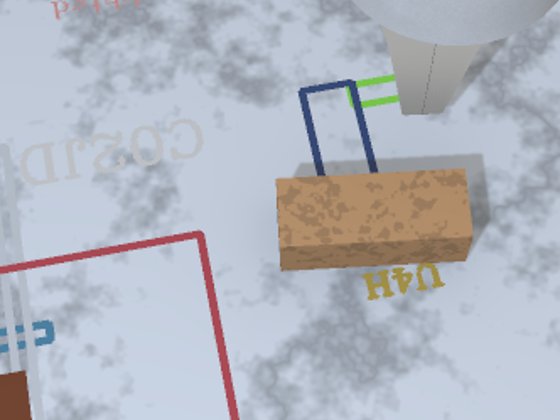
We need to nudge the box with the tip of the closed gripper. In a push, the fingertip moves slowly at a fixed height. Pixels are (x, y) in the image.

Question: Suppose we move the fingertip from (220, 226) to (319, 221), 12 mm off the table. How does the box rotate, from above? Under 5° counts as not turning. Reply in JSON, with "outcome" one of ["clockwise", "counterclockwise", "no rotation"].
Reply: {"outcome": "no rotation"}
